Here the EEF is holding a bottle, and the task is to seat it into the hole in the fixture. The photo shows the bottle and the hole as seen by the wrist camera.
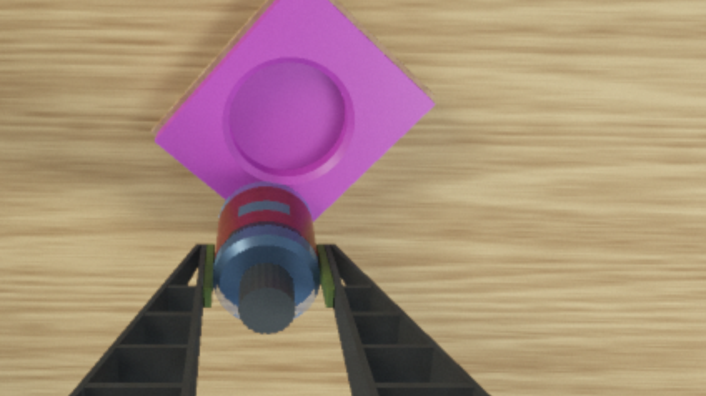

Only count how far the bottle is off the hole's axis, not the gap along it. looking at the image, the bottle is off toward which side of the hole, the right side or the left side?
the left side
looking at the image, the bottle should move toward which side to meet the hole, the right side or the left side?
the right side
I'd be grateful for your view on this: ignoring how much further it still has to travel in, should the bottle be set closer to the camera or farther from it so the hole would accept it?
closer
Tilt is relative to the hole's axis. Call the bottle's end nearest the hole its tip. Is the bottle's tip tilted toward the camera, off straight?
Yes.
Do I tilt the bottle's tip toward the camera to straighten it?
No.
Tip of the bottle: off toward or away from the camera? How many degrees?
Toward, 4°
